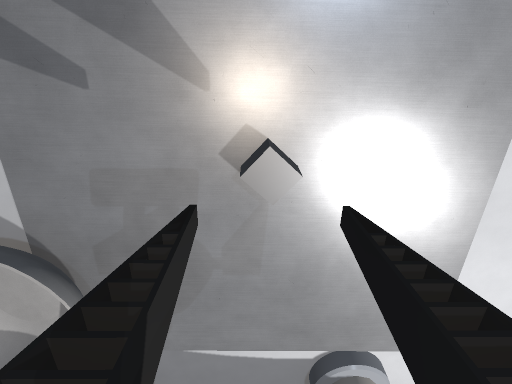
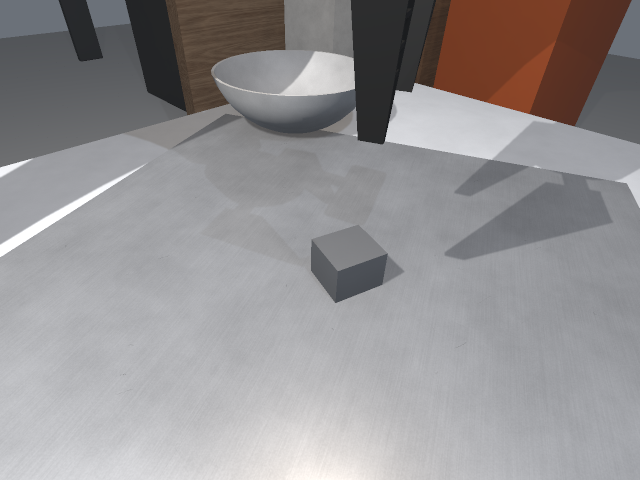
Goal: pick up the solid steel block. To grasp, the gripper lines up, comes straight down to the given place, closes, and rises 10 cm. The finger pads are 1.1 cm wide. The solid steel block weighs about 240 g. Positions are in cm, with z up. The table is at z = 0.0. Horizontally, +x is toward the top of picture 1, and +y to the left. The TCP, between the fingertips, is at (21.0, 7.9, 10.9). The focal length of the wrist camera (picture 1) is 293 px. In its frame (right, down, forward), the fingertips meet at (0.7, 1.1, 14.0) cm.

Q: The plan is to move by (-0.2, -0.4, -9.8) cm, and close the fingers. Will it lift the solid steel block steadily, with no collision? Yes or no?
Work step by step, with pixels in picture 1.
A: Open fingertips: (223, 158) and (311, 159)
Their height above the table: 1.1 cm
Way in: clear.
The fingers overlap it by 1.6 cm from their tips.
They meet a corner or a slope.
That's too steep for friction to hold.
Answer: No

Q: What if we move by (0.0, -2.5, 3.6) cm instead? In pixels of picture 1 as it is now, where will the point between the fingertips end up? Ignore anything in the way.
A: (342, 260)

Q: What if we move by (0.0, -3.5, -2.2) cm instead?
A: (331, 196)

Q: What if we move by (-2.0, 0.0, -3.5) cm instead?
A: (265, 216)

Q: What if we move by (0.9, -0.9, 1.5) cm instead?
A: (294, 211)

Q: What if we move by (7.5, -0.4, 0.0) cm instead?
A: (283, 40)

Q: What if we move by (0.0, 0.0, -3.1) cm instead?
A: (266, 189)

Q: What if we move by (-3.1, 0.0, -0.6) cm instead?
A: (268, 260)

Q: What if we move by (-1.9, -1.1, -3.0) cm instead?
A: (283, 219)
